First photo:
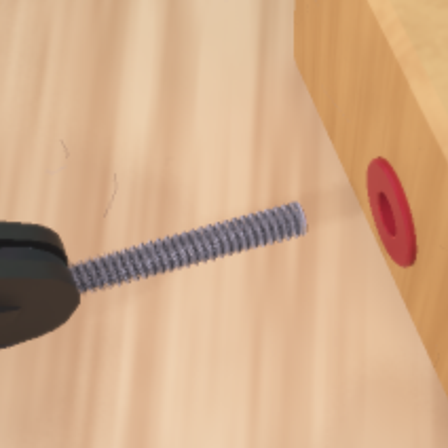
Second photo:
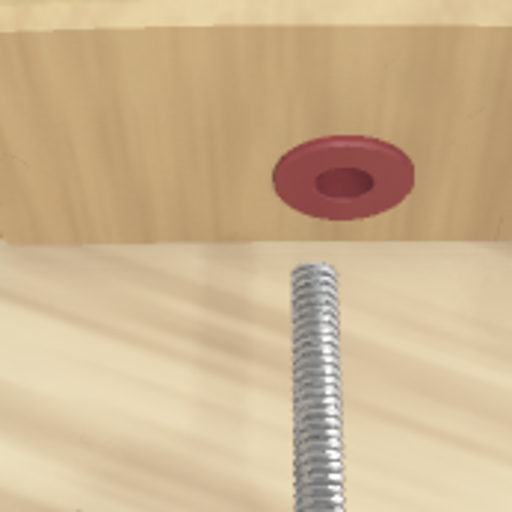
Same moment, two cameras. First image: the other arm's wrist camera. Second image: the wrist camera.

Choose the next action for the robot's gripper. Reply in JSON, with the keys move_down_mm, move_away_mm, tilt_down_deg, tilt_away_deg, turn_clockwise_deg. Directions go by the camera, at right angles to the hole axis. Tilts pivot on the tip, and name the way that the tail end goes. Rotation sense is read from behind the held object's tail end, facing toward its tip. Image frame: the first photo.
{"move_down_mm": 2.9, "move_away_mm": -1.8, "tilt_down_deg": 2, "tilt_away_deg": 3, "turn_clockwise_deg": 0}

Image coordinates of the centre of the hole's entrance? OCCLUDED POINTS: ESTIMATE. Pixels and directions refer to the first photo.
(386, 214)

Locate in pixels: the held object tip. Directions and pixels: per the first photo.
(301, 218)

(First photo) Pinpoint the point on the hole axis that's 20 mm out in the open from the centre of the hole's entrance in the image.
(244, 258)

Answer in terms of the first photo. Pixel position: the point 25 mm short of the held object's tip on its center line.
(120, 267)

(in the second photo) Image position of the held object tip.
(314, 273)

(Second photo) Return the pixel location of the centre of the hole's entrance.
(344, 184)

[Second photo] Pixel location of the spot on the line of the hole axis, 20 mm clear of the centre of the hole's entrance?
(350, 351)

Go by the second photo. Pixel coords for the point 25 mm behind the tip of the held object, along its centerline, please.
(319, 494)

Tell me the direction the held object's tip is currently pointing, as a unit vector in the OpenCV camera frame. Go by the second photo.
[-0.03, -0.89, 0.46]

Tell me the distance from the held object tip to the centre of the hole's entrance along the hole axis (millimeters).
11 mm

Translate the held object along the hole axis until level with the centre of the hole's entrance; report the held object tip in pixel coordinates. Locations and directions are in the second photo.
(312, 185)

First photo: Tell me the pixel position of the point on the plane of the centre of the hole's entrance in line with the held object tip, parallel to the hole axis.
(376, 194)

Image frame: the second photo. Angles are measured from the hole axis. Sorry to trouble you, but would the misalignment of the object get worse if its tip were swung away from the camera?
Yes

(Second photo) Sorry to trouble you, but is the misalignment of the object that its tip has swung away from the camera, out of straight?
Yes
